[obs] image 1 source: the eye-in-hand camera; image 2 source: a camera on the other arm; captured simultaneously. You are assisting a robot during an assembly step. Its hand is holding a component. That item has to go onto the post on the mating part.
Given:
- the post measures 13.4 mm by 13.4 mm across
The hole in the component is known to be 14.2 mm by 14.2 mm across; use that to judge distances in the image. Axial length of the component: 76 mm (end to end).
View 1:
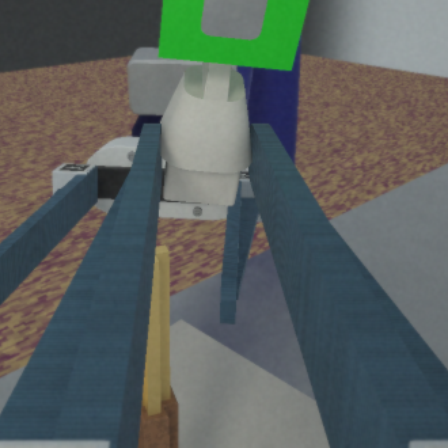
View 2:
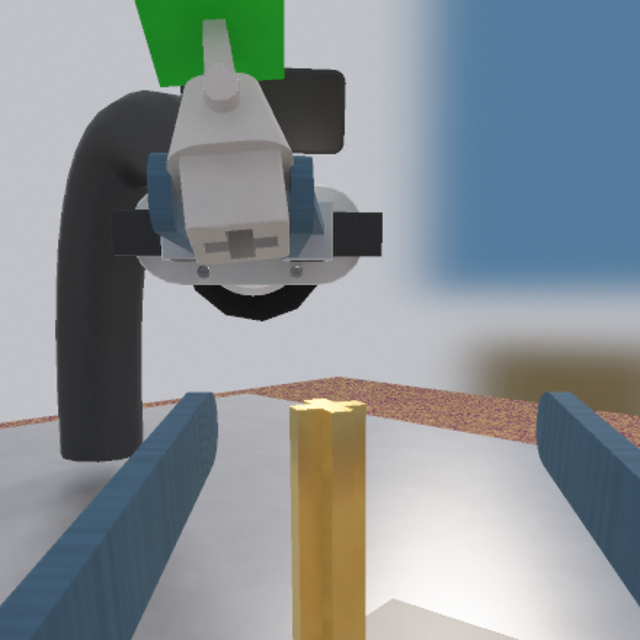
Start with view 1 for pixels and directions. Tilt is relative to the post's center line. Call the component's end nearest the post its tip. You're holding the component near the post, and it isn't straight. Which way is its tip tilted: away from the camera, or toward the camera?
away
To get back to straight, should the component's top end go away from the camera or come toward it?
Away
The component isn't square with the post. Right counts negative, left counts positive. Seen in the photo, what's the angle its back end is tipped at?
-5°
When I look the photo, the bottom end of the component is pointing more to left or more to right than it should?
left
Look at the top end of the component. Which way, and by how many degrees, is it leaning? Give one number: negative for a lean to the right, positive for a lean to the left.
-5°
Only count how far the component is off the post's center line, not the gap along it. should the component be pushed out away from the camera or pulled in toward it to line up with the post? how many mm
pushed out away from the camera, 12.9 mm
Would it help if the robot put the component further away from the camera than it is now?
Yes
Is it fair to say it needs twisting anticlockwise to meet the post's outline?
Yes
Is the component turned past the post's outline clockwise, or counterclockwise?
clockwise
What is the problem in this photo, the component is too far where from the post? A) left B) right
B
